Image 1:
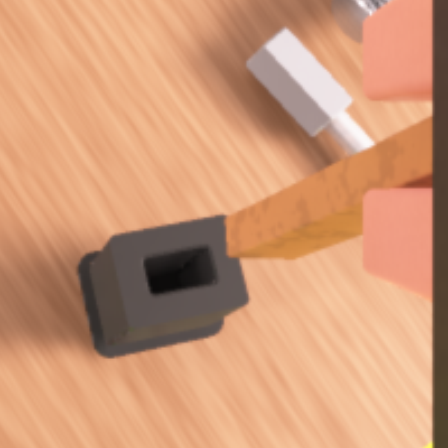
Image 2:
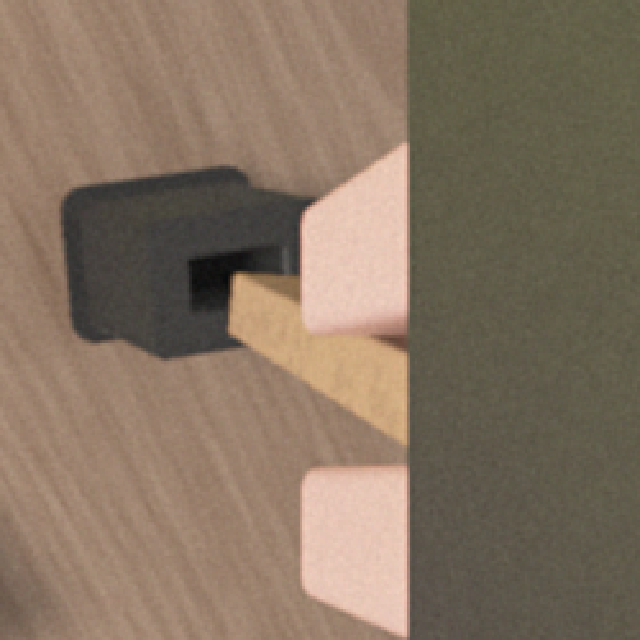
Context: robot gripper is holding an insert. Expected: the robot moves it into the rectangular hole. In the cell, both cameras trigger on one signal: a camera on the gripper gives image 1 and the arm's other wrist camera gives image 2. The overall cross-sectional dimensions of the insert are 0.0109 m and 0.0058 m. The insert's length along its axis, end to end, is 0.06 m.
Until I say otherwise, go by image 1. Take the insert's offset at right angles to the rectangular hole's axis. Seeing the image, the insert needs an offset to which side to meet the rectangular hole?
The left
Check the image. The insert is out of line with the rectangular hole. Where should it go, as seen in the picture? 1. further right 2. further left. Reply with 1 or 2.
2
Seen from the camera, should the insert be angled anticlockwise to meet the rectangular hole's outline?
Yes
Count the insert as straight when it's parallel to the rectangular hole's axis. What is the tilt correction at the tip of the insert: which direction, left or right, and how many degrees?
Right, 11°
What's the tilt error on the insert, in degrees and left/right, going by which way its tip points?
11° left
